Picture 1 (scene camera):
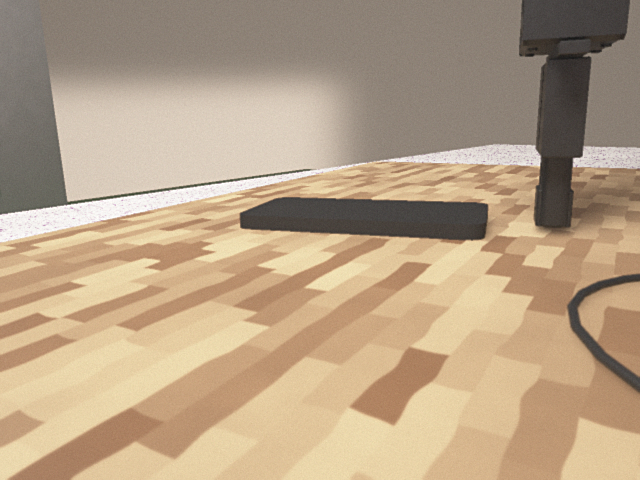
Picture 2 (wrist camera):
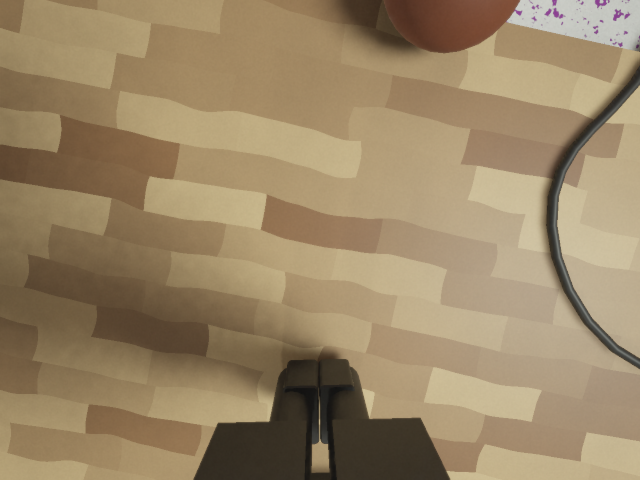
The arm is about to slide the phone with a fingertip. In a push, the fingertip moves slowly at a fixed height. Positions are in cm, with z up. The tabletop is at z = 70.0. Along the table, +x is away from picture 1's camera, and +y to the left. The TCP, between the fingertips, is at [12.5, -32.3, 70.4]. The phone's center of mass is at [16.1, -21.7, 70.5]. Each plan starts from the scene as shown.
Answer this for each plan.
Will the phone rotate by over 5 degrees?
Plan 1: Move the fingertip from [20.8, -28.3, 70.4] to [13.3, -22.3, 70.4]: Yes
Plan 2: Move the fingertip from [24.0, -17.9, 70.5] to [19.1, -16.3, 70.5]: Yes
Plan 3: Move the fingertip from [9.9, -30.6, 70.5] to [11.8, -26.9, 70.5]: No
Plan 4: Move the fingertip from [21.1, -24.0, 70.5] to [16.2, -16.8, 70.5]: Yes
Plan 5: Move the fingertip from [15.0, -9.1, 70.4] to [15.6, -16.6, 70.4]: No
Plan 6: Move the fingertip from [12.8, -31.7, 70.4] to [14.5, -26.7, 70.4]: No
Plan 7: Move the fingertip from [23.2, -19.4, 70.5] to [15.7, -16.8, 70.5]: Yes
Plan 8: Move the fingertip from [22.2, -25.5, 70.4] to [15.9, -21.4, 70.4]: No
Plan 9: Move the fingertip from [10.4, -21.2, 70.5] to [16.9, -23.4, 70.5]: Yes
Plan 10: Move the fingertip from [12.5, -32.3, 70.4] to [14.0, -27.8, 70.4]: No
